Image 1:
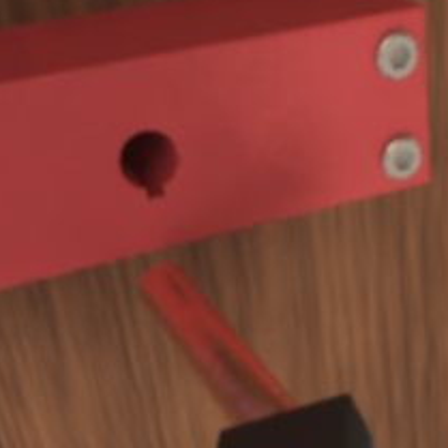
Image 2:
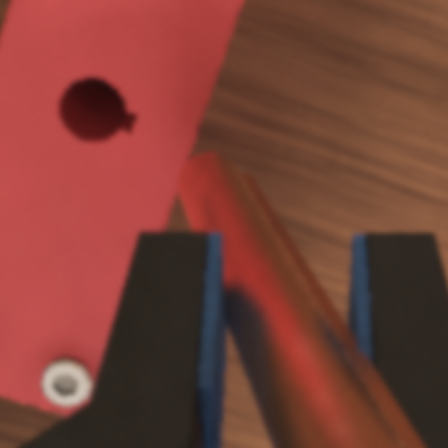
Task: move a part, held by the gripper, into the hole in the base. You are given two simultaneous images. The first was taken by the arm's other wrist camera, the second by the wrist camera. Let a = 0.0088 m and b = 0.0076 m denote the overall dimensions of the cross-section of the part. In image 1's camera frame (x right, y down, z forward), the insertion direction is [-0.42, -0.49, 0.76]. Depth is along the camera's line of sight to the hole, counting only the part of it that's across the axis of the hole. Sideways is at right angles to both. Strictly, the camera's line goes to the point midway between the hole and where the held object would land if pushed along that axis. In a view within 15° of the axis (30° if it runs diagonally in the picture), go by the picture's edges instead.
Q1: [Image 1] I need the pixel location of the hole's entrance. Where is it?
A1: [150, 160]
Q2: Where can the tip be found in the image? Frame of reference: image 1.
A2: [162, 286]
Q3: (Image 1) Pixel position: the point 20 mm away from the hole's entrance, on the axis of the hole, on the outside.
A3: [193, 212]
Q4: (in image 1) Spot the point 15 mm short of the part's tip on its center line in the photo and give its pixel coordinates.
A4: [209, 344]
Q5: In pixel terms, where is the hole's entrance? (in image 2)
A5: [92, 110]
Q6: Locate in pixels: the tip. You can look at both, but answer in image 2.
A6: [208, 182]
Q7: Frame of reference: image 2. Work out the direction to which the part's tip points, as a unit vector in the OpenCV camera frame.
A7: [-0.20, -0.23, 0.95]
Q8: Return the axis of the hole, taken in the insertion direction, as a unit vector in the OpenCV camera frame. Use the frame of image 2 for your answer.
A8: [-0.02, -0.29, 0.96]
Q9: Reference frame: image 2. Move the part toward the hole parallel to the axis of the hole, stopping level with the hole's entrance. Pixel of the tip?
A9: [211, 171]
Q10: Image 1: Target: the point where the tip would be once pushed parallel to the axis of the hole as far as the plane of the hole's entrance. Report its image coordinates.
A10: [154, 272]
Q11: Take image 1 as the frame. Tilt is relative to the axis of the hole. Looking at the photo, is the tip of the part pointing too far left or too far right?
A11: It's pointing too far left.
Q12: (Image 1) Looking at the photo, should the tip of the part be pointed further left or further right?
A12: It should be pointed further right.
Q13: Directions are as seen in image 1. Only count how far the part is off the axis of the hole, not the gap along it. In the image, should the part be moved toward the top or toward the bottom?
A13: Top
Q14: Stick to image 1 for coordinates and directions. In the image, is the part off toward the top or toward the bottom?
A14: Bottom
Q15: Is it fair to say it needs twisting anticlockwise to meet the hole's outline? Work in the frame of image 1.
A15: No
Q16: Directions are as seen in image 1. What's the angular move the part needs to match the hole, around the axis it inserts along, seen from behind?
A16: 19 degrees clockwise
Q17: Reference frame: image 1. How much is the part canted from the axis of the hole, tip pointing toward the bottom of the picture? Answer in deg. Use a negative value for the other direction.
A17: -8
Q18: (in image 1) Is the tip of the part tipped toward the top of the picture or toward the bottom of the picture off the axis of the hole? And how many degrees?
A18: 8 degrees up
